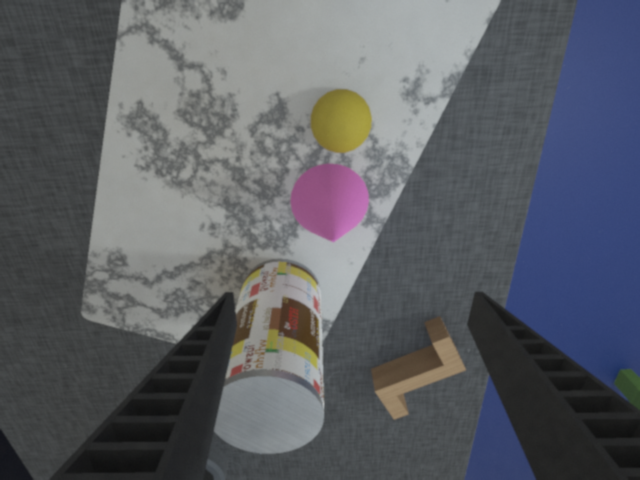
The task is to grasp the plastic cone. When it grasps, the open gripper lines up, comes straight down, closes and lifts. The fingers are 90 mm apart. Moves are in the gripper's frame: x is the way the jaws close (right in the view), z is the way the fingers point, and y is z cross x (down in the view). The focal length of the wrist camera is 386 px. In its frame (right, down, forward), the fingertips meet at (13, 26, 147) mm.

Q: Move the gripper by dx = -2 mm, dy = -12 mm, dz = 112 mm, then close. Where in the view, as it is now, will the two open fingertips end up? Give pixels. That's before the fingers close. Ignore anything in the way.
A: (262, 180) and (406, 180)

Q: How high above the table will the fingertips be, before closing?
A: 40 mm

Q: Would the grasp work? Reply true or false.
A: false

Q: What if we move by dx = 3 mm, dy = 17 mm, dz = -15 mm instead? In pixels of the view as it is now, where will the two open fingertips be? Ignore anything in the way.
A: (241, 370) and (484, 369)

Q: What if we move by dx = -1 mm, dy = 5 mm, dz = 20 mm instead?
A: (242, 289) and (449, 288)
